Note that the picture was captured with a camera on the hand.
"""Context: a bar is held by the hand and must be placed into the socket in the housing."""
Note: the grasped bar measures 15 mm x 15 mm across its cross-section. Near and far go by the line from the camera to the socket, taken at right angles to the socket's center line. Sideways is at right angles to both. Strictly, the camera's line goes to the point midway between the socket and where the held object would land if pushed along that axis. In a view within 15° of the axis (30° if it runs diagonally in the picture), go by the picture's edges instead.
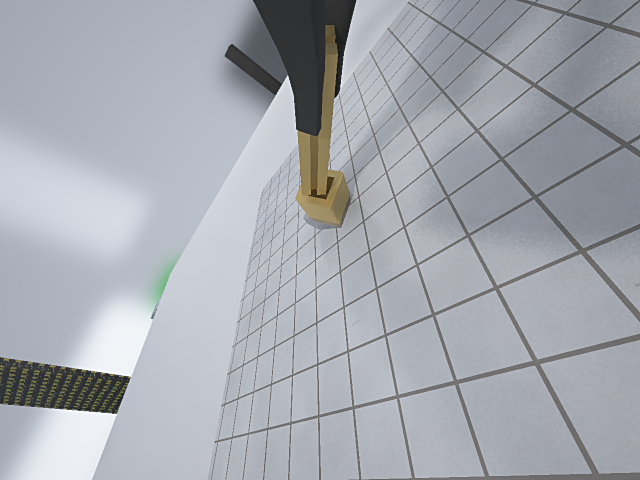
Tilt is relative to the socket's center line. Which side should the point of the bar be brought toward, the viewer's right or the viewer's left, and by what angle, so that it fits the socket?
The viewer's right, 16°
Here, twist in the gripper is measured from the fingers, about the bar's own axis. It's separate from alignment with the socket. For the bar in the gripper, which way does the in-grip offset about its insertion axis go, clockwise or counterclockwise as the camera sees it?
counterclockwise
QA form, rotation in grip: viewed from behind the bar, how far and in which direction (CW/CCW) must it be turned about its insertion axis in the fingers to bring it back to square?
25° CW
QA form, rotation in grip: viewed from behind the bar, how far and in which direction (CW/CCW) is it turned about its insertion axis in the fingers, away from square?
25° CCW
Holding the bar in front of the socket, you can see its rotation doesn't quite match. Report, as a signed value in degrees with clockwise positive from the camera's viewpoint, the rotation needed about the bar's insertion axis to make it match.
+25 degrees
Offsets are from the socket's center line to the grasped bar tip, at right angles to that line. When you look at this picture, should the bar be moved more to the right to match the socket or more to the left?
right
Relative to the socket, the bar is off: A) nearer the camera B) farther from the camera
B
